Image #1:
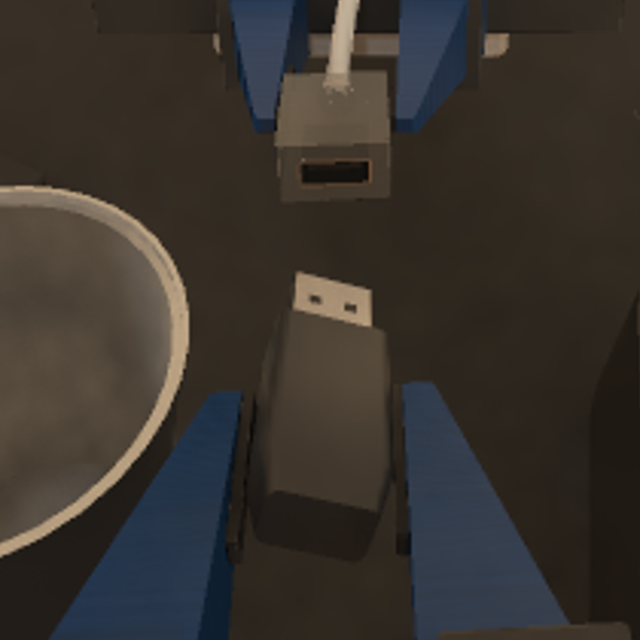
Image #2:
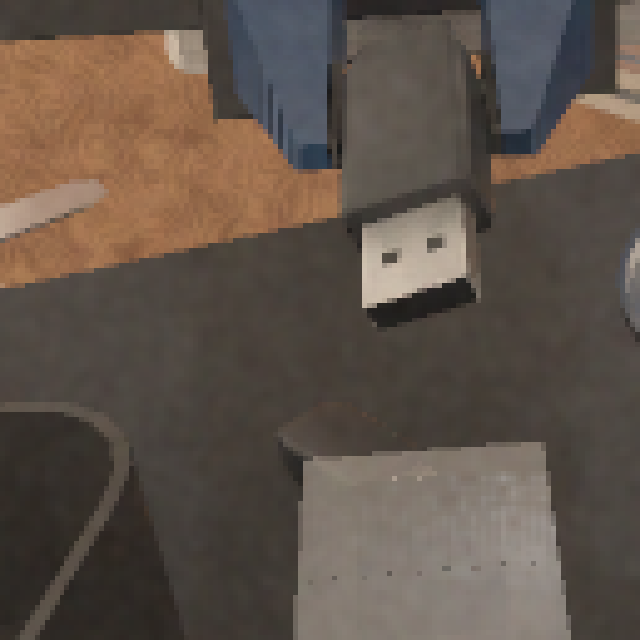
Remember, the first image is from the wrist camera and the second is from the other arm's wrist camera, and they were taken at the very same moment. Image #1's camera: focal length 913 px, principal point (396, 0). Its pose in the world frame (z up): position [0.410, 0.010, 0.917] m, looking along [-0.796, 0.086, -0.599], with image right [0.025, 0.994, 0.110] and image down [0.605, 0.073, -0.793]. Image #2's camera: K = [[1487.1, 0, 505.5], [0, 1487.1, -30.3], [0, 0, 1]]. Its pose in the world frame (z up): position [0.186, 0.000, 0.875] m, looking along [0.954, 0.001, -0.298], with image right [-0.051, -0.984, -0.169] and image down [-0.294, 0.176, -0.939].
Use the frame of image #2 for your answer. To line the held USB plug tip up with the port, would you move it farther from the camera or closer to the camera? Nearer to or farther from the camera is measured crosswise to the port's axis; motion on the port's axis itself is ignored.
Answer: closer
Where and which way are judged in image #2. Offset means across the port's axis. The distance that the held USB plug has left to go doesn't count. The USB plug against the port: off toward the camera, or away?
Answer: away
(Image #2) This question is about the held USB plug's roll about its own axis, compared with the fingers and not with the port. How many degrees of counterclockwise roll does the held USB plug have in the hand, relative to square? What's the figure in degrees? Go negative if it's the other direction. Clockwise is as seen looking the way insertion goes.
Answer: -19
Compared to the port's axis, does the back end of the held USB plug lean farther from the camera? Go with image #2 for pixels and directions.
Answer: no
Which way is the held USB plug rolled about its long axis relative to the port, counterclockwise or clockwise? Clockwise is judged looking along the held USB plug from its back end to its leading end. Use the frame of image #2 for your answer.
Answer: clockwise
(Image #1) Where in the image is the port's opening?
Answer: (334, 172)
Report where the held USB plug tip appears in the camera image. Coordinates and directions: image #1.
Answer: (330, 292)
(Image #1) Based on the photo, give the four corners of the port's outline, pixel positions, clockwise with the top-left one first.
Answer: (300, 163), (368, 160), (368, 181), (301, 184)
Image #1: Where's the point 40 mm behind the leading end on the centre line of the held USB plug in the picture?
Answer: (317, 512)
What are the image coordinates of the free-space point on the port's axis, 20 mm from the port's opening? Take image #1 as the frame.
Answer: (332, 249)
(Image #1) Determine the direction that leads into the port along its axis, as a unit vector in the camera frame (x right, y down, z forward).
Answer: [-0.04, -0.45, 0.89]
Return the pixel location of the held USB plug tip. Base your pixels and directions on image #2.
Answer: (422, 303)
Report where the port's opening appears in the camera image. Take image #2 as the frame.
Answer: (427, 501)
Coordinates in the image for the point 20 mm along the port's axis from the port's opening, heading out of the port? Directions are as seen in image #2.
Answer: (420, 346)
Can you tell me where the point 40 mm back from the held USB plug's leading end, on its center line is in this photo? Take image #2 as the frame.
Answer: (412, 63)
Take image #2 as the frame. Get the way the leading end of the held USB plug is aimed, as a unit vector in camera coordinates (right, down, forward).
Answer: [0.08, 0.58, -0.81]
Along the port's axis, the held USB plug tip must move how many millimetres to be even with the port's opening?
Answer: 28 mm
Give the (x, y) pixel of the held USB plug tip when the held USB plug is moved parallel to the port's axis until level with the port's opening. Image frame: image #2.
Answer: (432, 512)
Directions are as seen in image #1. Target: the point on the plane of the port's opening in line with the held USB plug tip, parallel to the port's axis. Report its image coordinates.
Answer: (333, 178)
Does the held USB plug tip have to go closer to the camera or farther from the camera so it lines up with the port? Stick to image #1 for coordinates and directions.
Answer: closer
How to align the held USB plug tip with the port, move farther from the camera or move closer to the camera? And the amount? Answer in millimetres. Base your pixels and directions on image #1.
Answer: closer, 1 mm
